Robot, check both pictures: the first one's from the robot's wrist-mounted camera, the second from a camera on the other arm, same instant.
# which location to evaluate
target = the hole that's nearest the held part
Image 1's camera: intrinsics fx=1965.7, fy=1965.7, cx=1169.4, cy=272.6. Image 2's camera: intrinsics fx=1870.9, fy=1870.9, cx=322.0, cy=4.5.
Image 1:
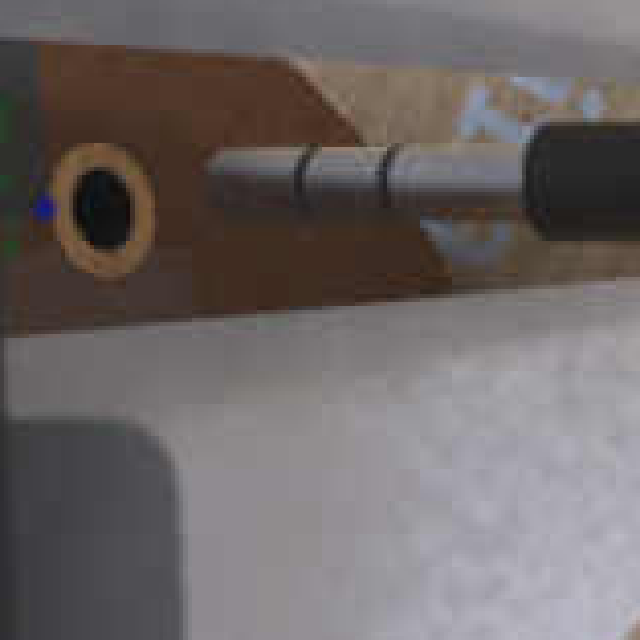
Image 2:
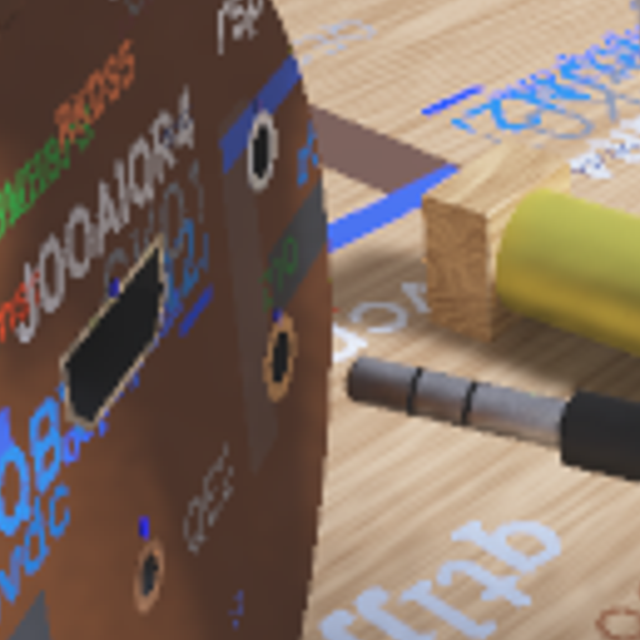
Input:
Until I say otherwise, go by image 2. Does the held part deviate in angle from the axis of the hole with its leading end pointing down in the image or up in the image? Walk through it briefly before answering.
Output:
Leading end at [351, 377]
30 mm back along its center line: [571, 427]
If it were straight, that would be at [575, 404]
The difference has a component of 23.6 px down in the image
At about 8.03 px/mm, that's 23.6 / 8.03 = 2.9 mm
Its rear end leans asin(2.9 / 30) = 6° that way, so its leading end points up in the image
Final answer: up
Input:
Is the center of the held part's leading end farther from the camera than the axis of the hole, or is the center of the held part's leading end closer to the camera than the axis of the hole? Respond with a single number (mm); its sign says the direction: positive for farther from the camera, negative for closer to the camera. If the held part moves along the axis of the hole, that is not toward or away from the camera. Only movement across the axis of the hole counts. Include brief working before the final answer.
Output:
Image 2: leading end at [351, 377], hole at [280, 357]
Image 1: leading end at [219, 185], hole at [103, 209]
Let g be the gap along the axis, d the offset away from image 2's camera, and s the offset downward in image 2
s ≈ 1.5 mm
In image 2 it looks 9.7 mm out along the axis: 0.95 g + 0.32 d = 9.7
In image 1 it looks -1.0 mm across the axis (down is positive): -0.77 d + 0.64 s = -1.0
Solving: g = 9.4 mm, d = 2.5 mm
Final answer: 2.5
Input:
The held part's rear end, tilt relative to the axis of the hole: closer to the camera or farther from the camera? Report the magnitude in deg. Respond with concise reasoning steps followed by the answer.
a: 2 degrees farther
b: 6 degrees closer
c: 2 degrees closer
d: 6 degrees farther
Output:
If it were straight, the held part would be seen about 74° from end-on
It's seen about 72° from end-on
Its rear end leans 74 - 72 = 2° closer to the camera, so its leading end points farther from the camera
Final answer: c
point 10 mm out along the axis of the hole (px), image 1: [204, 198]
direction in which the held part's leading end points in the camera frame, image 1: [-0.98, 0.00, 0.17]
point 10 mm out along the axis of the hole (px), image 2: [352, 365]
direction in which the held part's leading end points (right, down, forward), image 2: [-0.92, -0.14, 0.36]
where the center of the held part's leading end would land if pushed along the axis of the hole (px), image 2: [284, 369]
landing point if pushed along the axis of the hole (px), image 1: [125, 196]
